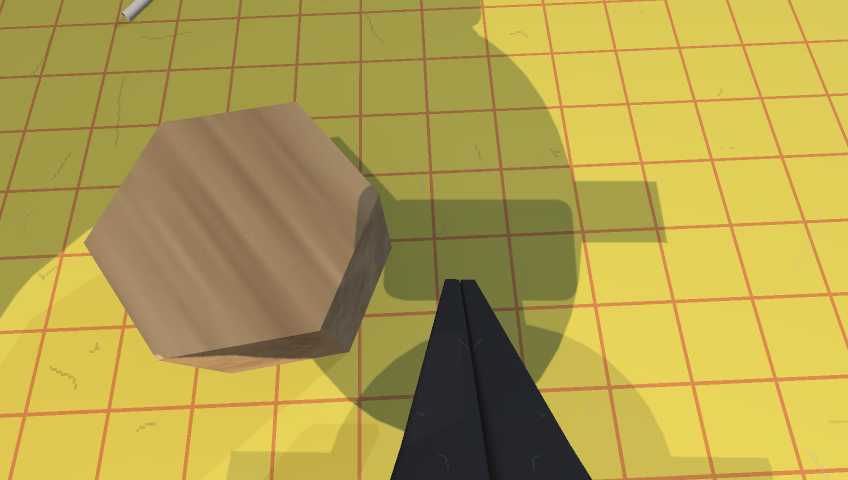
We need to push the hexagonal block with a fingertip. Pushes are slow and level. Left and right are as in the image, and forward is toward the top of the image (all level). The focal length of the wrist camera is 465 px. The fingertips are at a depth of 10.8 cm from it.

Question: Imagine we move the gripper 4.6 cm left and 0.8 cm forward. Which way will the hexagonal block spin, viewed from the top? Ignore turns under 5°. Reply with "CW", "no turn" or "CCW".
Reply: CW
